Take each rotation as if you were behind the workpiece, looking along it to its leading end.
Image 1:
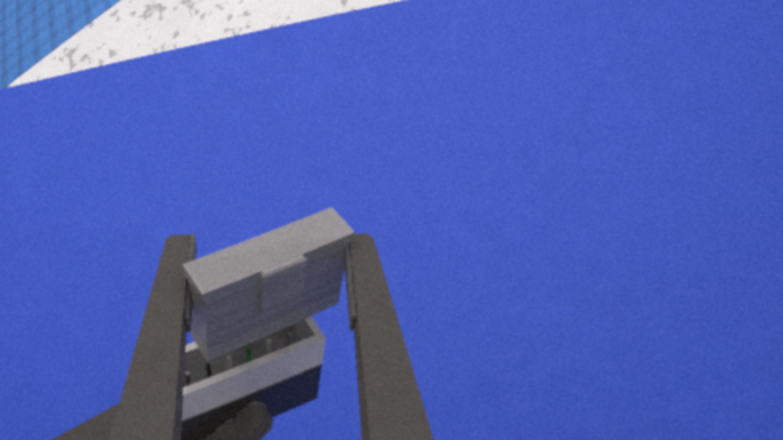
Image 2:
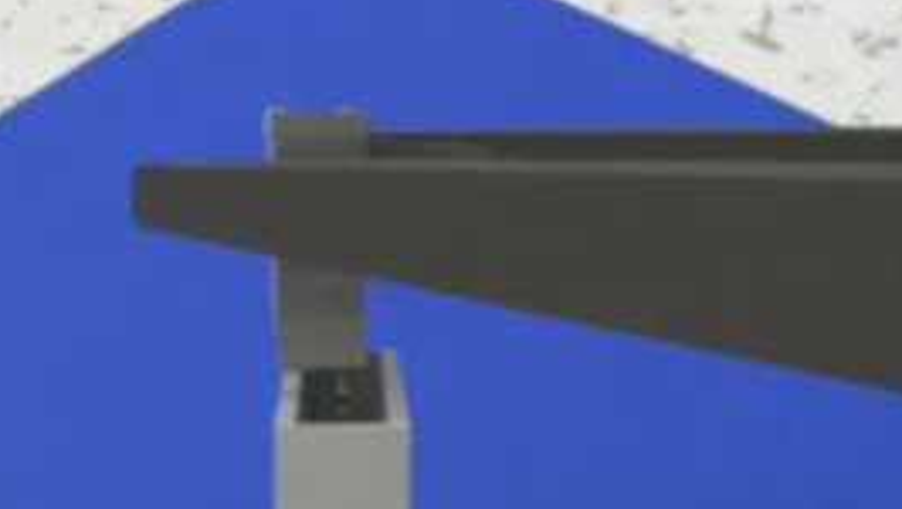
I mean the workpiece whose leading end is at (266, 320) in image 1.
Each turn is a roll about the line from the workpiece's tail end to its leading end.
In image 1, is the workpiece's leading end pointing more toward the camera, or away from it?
Away
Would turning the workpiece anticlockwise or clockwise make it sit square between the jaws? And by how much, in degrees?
Clockwise, 30°
